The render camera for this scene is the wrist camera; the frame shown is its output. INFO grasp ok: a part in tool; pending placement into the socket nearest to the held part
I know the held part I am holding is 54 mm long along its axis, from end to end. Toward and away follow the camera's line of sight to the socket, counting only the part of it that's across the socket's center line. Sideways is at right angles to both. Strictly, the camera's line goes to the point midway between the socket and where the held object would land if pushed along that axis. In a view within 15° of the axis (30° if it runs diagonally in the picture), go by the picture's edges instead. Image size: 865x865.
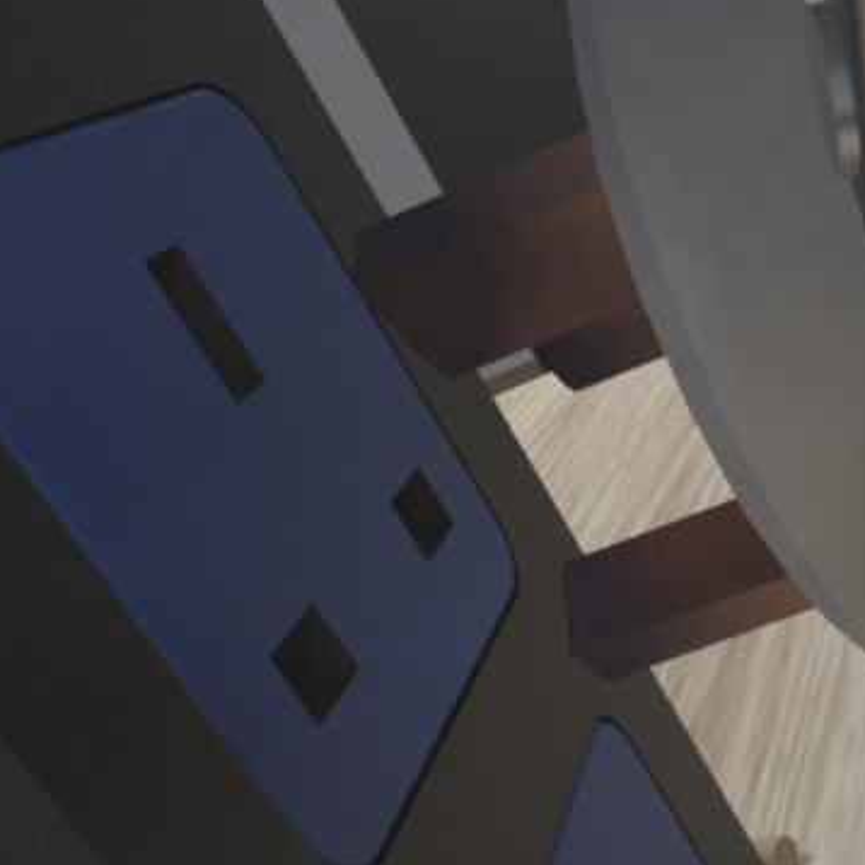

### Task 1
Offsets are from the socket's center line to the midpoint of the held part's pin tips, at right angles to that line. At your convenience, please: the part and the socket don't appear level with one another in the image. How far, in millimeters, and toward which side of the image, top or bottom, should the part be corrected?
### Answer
Toward the top, 1.8 mm

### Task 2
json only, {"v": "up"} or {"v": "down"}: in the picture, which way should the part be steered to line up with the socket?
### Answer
{"v": "up"}

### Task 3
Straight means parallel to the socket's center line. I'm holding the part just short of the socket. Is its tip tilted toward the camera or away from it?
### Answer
Away from the camera.

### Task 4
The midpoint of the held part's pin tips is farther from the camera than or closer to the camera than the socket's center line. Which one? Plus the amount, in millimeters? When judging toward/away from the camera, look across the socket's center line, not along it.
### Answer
Farther, 0.4 mm

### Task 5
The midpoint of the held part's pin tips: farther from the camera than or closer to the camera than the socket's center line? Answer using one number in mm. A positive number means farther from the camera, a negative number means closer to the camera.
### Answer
0.4

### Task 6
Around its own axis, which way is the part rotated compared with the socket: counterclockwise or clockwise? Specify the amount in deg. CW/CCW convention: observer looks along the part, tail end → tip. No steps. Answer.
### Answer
Counterclockwise, 35°

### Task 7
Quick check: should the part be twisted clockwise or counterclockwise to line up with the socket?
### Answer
clockwise

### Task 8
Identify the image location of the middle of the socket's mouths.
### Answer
[285, 442]

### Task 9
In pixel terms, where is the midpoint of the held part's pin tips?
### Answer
[477, 390]

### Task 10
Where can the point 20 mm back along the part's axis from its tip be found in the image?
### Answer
[797, 260]

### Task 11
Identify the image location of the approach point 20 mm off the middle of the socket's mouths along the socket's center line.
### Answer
[591, 302]

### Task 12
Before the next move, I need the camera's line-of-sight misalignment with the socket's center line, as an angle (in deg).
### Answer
64°

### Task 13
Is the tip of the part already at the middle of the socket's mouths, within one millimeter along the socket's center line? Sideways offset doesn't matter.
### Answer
No

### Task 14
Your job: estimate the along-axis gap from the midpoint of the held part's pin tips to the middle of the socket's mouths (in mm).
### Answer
11.6 mm

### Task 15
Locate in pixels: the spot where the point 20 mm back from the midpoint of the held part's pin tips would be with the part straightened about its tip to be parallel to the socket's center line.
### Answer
[794, 246]

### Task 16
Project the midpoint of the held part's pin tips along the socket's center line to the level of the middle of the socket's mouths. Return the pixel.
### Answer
[303, 468]

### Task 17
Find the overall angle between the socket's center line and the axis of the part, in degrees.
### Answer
3°
